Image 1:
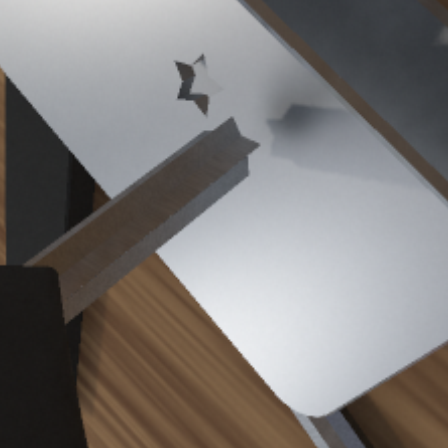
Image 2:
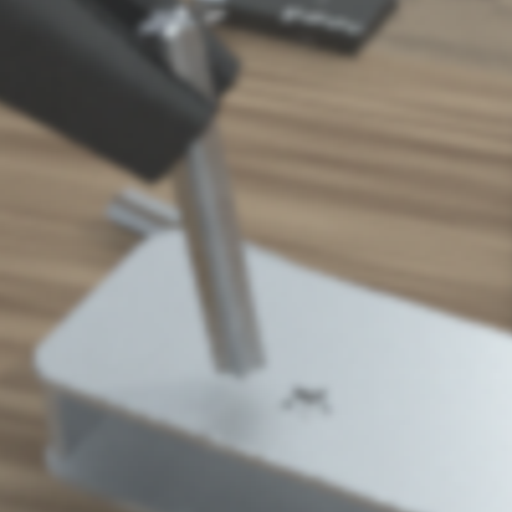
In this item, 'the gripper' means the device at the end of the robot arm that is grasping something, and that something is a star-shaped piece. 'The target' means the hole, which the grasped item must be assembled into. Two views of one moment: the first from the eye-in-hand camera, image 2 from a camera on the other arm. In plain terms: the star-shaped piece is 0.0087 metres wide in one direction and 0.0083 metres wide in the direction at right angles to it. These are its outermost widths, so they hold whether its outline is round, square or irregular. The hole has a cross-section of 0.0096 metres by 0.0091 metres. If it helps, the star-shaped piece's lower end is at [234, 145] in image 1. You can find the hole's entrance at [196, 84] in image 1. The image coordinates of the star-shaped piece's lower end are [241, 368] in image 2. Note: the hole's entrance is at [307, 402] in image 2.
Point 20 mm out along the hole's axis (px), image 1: [91, 134]
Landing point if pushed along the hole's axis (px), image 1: [255, 133]
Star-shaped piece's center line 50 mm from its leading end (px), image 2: [185, 105]

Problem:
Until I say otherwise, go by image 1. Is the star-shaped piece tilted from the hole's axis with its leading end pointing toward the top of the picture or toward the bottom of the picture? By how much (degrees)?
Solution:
Up, 7°

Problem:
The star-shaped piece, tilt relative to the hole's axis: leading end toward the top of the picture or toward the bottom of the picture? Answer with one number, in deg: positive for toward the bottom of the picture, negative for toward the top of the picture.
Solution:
-7
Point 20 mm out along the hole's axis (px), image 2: [308, 310]
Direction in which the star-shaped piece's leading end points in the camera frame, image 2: [0.09, 0.75, 0.66]
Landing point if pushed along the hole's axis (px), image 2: [242, 386]

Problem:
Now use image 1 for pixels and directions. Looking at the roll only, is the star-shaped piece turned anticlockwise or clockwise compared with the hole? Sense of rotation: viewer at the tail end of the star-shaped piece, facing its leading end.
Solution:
Anticlockwise

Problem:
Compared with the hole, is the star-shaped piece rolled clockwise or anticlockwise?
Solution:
Anticlockwise

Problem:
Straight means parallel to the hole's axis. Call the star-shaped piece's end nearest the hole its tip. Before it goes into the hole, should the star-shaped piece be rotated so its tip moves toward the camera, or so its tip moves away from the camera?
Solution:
It should be rotated so its tip moves toward the camera.

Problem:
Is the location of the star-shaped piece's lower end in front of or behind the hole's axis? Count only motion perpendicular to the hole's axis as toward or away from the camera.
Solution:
In front

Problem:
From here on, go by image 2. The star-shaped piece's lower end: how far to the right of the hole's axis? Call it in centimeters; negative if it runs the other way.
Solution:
-1.10

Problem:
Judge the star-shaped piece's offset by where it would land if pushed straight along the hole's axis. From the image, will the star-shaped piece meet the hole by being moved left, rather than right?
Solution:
No

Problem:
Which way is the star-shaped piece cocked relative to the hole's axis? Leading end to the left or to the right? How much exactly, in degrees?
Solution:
Right, 9°

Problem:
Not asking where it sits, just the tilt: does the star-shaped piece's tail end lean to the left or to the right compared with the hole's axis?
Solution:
Left
